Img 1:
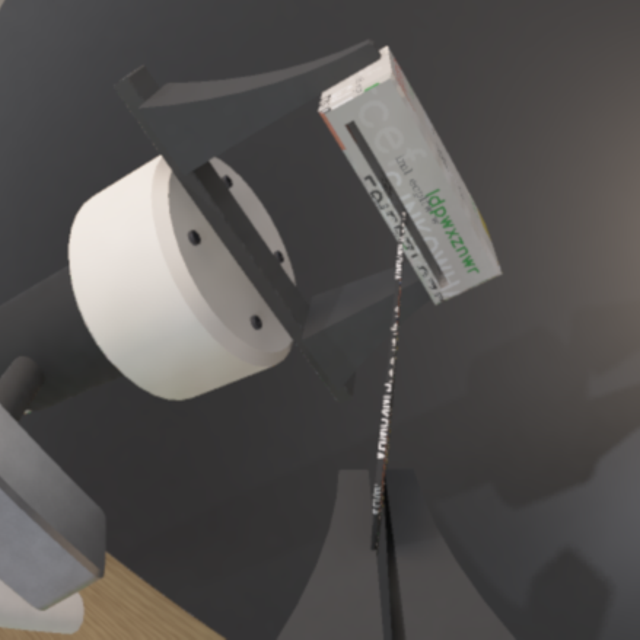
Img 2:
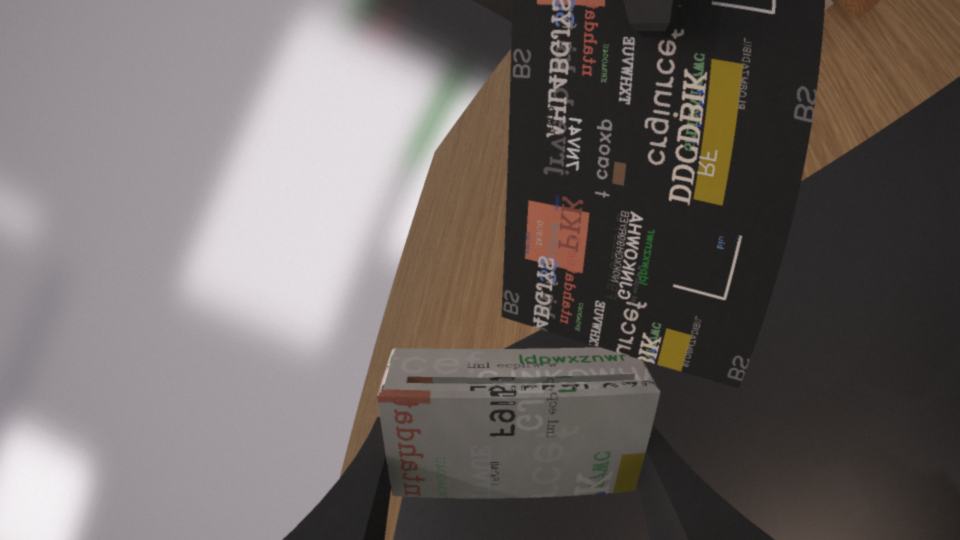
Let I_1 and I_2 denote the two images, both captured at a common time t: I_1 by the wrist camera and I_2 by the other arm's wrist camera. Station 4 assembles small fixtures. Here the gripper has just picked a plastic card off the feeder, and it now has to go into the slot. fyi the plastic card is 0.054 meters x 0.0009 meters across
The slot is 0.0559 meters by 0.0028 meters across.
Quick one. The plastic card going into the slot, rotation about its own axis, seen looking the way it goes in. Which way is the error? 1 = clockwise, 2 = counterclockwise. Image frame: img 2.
1
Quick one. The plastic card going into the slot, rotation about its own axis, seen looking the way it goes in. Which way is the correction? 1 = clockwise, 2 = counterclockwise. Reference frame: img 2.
2
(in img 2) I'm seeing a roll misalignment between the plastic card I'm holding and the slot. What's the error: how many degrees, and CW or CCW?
30° CW
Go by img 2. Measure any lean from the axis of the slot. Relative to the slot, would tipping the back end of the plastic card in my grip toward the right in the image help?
No
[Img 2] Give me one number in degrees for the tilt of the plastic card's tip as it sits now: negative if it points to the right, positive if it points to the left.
+2°
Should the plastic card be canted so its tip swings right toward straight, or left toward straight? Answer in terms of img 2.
Right
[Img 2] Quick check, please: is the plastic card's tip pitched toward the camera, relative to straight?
No
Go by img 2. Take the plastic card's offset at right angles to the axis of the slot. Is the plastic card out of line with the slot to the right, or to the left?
right
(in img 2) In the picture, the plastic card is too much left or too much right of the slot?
Too much right
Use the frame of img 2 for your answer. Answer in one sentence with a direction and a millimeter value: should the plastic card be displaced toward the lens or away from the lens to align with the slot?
It should be displaced 6.7 mm away from the lens.
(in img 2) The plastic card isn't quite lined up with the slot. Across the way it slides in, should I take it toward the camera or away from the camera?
away
